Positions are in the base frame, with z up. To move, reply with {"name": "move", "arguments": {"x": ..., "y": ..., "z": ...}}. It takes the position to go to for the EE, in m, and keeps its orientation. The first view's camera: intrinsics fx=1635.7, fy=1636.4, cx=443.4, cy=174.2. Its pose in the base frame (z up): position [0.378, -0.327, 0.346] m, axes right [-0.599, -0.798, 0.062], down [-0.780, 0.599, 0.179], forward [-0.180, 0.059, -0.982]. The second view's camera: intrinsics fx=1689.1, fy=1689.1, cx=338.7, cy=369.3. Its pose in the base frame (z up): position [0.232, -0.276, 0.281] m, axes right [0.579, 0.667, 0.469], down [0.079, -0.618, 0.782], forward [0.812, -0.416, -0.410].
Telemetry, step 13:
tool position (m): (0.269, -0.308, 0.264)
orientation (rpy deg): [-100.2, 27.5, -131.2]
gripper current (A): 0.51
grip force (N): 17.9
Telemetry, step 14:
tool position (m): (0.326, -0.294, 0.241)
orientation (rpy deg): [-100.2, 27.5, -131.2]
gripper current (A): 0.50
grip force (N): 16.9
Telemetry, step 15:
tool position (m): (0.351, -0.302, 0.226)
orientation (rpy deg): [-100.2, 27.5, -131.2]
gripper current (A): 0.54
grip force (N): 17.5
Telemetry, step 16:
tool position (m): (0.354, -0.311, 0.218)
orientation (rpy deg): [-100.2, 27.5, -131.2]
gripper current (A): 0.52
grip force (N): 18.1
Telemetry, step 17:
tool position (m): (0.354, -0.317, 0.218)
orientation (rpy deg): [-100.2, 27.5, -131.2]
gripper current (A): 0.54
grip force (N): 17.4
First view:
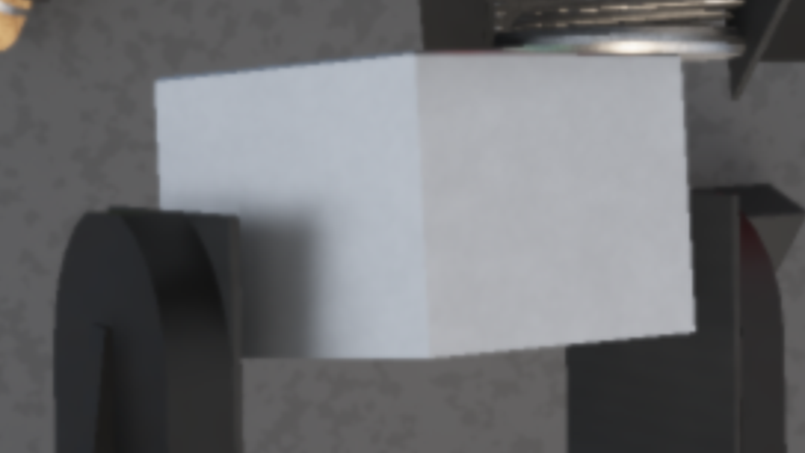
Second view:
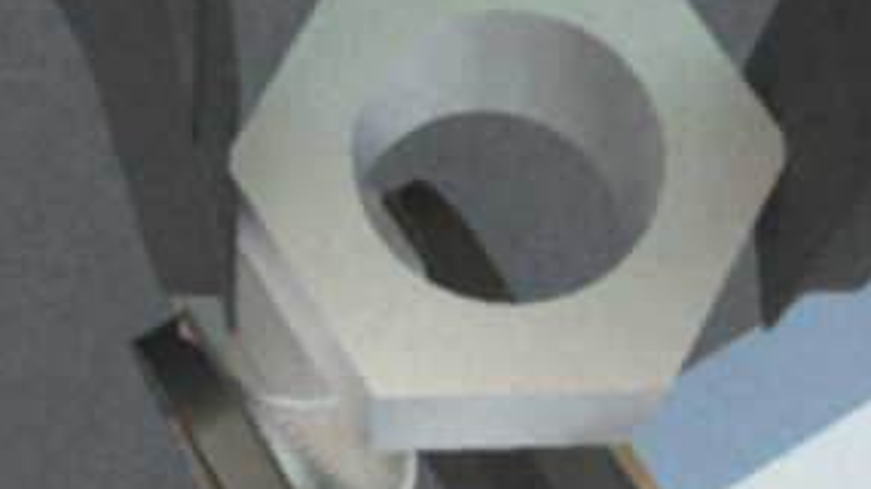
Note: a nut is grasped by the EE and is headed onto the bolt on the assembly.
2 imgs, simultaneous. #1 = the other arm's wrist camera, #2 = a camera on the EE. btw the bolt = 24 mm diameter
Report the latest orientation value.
[-100.2, 27.5, -131.2]
